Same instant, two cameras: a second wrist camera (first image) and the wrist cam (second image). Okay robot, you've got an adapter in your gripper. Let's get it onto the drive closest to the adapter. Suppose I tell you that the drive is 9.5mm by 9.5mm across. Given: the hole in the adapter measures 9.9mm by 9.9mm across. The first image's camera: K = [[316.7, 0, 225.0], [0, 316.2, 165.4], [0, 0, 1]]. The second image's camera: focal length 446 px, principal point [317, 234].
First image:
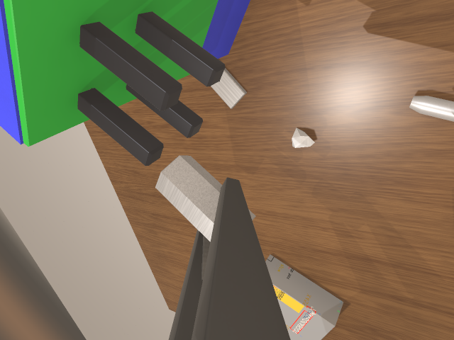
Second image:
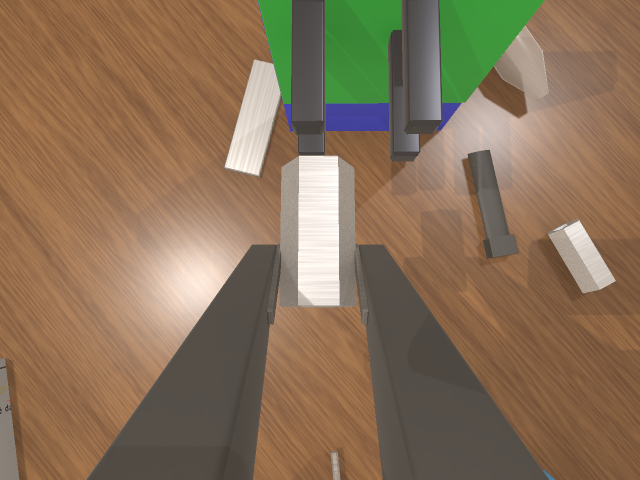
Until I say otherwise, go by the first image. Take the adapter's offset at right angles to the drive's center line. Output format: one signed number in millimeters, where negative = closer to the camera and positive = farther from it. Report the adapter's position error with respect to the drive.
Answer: -4

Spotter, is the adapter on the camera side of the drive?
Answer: Yes

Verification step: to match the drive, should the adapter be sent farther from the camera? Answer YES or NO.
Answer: YES

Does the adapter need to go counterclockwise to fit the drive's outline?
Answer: Yes

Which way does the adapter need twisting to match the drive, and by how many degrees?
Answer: Counterclockwise, 2°

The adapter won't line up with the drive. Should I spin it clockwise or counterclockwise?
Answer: Spin it 2° counterclockwise.

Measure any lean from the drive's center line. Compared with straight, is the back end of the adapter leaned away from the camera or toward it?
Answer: Toward the camera

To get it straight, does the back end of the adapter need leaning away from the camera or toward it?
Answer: Away from the camera

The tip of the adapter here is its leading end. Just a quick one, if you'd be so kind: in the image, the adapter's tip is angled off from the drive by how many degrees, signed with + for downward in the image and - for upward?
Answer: -4°

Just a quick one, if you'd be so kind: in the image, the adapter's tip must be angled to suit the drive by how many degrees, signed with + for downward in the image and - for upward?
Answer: +4°
